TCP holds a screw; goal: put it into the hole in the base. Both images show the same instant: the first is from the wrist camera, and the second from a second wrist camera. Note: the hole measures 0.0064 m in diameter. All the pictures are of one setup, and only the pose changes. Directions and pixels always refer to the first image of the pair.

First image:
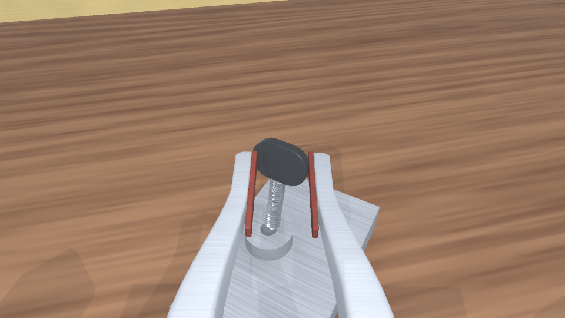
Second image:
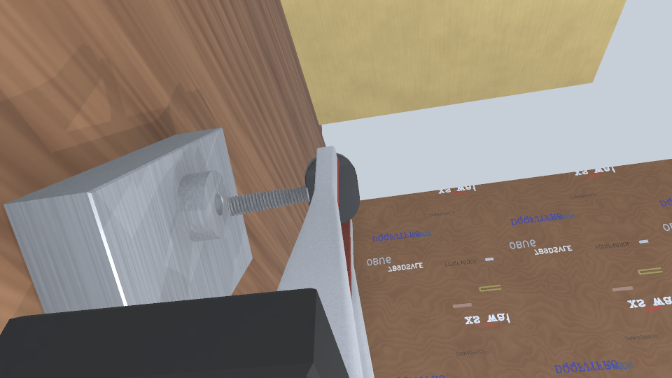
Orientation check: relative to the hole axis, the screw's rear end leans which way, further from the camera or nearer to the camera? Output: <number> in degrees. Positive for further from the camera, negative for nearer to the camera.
9
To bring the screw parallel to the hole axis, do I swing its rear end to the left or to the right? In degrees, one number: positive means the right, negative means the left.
-6
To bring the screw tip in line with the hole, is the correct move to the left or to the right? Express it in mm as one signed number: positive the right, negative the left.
-1.5
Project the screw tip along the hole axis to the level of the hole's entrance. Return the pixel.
(272, 228)

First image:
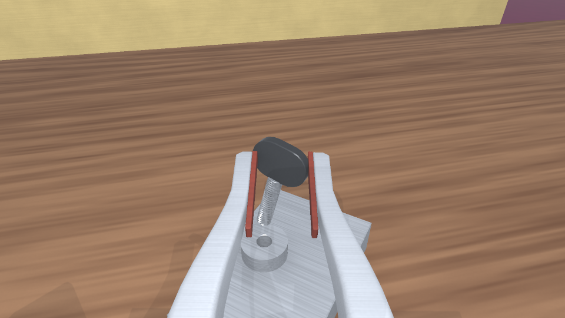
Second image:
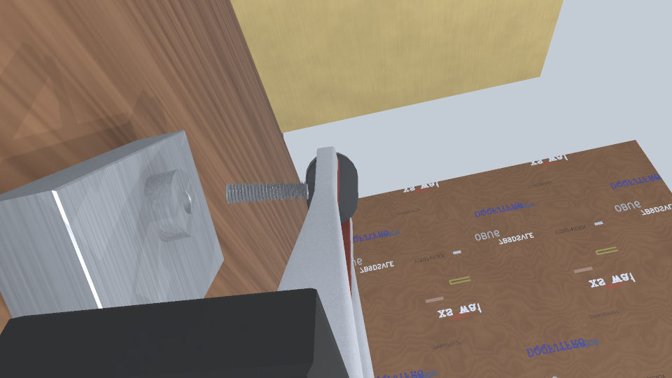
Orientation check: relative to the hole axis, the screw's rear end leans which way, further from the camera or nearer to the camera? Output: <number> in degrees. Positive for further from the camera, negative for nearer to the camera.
-1
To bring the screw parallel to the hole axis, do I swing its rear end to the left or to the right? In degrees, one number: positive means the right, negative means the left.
-13
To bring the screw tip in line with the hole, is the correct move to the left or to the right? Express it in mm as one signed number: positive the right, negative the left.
0.0
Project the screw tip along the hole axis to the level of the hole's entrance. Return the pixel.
(264, 240)

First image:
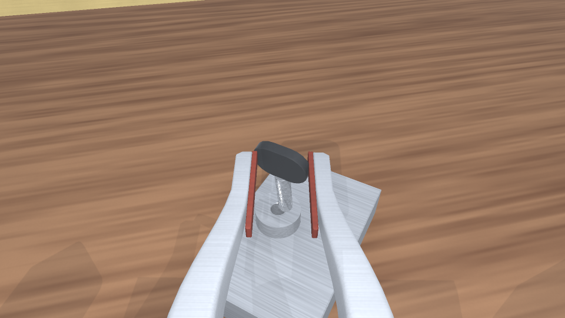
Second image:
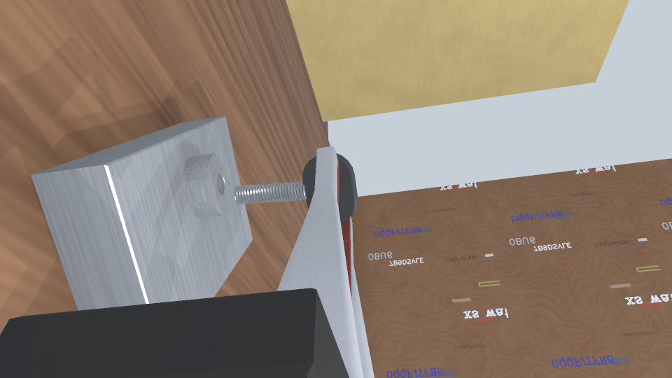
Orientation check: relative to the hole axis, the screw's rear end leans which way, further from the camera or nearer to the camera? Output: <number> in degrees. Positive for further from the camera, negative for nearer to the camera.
-9
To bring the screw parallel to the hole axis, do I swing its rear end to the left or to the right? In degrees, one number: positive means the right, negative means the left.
4
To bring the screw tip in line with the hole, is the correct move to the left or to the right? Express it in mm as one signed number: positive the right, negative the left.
-3.2
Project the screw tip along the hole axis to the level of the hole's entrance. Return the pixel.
(285, 213)

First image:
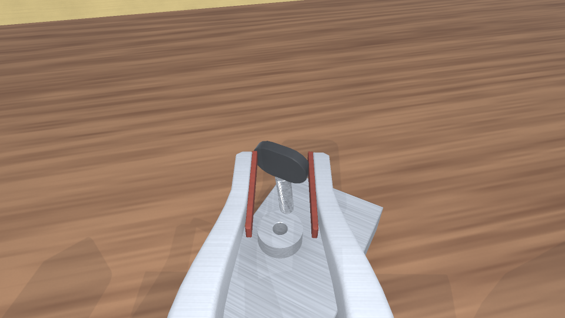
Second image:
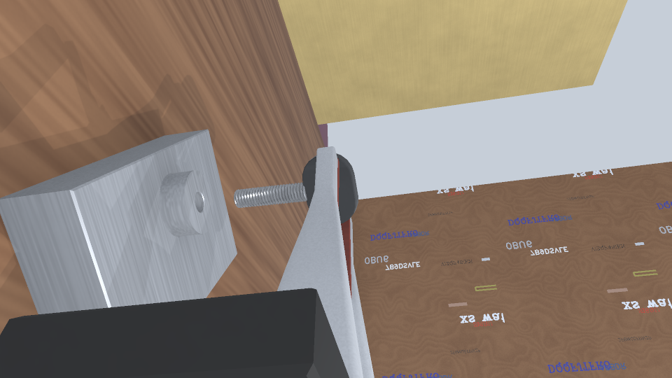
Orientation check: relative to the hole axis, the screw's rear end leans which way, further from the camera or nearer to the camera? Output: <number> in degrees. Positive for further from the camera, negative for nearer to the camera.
-7
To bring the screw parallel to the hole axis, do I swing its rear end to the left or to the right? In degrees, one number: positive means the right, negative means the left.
5
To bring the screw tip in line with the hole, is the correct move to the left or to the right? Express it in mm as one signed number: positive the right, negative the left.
-2.8
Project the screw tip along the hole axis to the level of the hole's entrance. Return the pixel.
(286, 224)

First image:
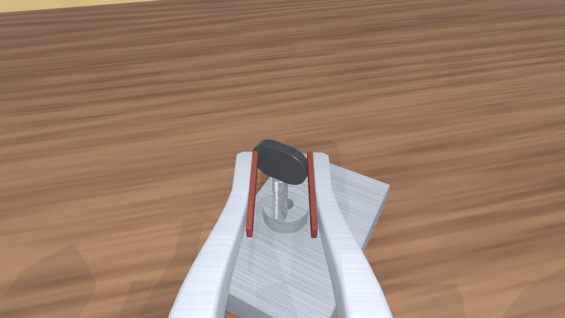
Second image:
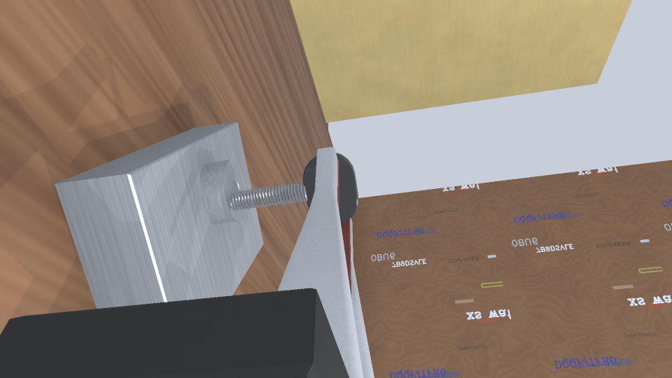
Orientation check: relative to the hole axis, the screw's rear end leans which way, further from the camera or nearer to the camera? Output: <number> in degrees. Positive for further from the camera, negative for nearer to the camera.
0
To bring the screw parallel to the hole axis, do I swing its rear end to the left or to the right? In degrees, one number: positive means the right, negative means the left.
0
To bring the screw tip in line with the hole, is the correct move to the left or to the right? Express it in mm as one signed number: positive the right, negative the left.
2.3
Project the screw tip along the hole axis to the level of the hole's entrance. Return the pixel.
(280, 216)
